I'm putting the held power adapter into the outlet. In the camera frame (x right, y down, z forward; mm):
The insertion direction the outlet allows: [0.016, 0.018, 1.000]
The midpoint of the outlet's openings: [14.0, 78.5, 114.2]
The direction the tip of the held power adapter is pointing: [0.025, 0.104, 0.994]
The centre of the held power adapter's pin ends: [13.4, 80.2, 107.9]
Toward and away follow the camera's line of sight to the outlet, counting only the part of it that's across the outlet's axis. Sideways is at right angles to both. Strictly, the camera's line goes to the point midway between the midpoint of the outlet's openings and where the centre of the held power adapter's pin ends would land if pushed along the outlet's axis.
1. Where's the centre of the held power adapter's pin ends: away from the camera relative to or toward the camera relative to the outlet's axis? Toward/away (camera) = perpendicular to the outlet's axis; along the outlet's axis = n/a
away
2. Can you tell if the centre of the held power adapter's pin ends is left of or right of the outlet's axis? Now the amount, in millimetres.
left, 0.8 mm
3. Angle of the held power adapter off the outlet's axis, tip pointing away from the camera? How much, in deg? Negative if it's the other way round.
5
